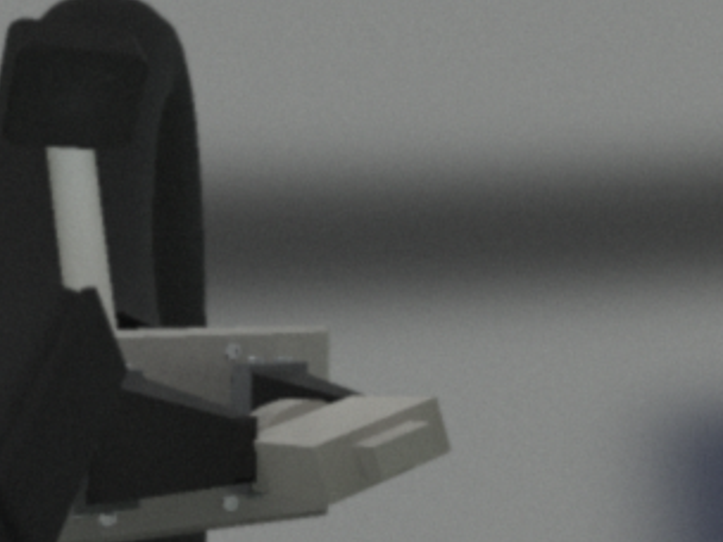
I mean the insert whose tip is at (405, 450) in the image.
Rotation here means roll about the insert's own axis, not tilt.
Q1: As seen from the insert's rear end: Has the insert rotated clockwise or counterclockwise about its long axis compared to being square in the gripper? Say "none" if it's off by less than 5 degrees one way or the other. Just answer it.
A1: clockwise
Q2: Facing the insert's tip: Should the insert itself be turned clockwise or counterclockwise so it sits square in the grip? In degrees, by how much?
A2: clockwise, 17 degrees
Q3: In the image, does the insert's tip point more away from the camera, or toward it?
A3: toward
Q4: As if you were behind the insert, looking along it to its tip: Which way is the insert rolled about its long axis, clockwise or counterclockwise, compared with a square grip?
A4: clockwise
